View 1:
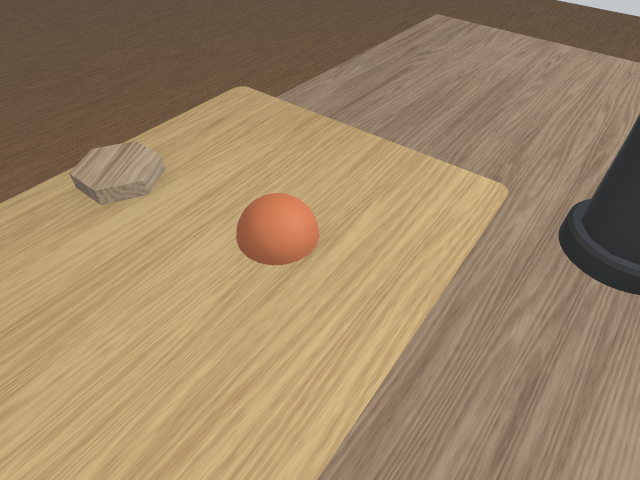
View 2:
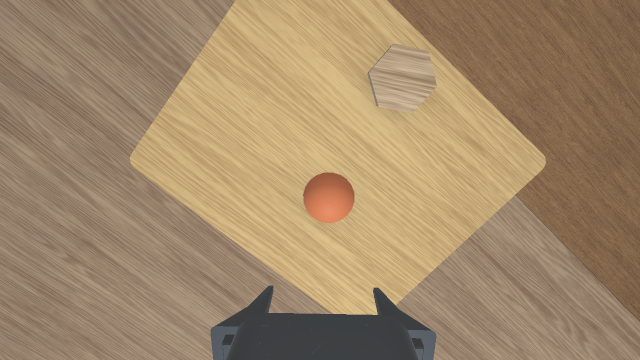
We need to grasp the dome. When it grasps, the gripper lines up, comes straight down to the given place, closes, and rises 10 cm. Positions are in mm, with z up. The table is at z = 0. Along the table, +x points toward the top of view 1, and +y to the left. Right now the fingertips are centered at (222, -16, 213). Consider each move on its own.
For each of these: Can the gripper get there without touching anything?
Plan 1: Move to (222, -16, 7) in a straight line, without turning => No.
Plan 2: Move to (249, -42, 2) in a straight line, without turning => No.
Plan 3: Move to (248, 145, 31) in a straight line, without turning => Yes.
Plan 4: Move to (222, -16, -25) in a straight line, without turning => No.
